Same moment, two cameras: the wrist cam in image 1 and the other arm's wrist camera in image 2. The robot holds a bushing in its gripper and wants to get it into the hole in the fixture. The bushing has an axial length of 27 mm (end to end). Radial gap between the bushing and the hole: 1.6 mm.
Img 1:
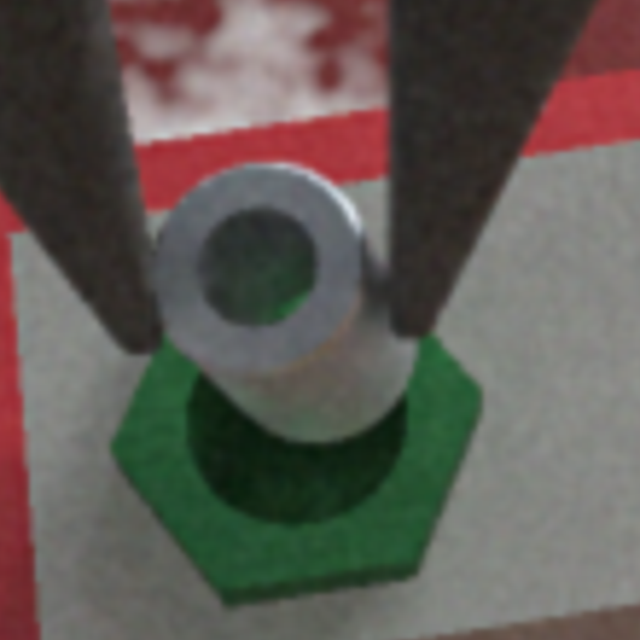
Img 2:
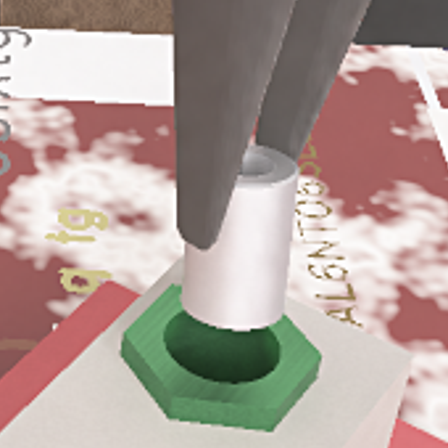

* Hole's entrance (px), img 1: (296, 418)
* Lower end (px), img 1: (319, 344)
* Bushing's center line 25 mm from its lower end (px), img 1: (261, 272)
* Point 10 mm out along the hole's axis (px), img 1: (287, 378)
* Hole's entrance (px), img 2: (221, 343)
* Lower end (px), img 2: (232, 303)
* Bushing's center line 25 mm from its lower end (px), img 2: (244, 172)
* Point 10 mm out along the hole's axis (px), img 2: (230, 301)
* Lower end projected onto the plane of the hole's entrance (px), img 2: (221, 357)
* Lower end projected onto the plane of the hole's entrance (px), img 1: (328, 396)
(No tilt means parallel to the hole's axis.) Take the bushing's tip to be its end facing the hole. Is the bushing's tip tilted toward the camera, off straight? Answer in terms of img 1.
No.
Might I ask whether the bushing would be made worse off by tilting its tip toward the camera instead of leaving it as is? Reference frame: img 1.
No
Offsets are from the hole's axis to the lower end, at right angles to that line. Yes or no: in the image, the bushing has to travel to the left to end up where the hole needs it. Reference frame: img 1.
Yes
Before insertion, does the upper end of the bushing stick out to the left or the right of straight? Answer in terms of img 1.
left
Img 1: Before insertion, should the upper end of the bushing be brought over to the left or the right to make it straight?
right
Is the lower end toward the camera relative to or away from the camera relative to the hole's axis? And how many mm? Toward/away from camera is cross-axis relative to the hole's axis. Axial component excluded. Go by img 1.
Away, 1.5 mm
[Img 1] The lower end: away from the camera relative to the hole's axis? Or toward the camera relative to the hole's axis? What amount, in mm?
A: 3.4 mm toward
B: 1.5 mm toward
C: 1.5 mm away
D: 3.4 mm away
C
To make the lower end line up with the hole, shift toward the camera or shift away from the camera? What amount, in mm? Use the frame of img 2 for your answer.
Away, 3.7 mm
